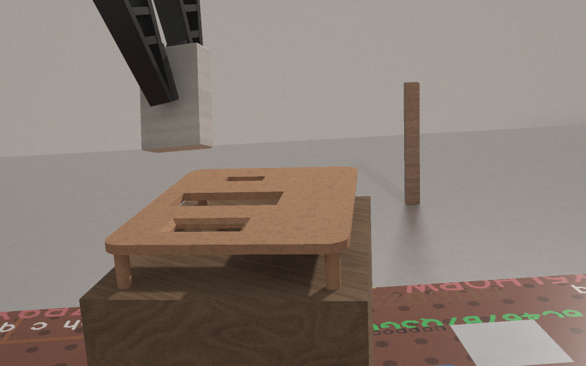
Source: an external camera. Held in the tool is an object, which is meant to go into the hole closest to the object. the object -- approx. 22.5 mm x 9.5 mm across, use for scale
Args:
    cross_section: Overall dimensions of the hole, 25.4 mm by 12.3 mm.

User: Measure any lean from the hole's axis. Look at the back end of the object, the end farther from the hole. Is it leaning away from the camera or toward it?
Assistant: Away
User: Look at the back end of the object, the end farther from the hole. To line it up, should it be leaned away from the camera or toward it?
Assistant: Toward it
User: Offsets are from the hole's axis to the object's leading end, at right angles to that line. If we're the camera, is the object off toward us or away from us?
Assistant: away from us
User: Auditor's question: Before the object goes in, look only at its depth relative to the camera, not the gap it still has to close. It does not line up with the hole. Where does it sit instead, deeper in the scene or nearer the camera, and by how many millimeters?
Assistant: Deeper in the scene, 2.0 mm
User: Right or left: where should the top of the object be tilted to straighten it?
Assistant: left
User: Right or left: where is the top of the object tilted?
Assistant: right
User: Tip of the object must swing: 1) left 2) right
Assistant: 2
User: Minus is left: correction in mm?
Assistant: 7.6 mm
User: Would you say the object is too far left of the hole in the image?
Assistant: Yes
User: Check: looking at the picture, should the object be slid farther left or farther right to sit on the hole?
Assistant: Farther right
